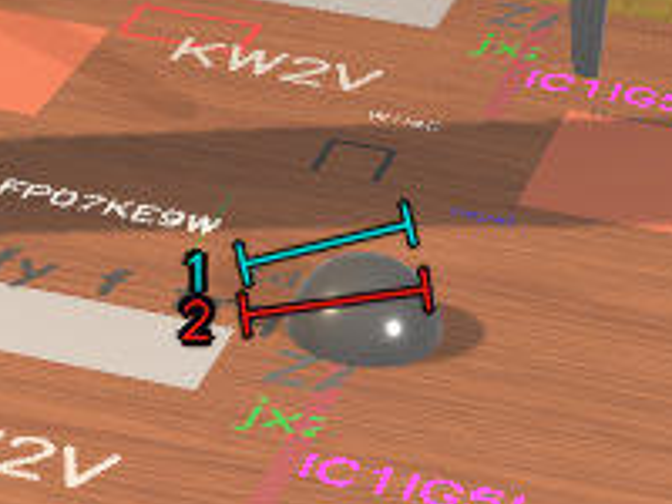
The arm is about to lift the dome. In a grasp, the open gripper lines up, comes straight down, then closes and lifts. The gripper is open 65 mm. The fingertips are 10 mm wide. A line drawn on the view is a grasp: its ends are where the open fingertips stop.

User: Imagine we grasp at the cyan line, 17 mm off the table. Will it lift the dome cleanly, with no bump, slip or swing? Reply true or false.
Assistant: false
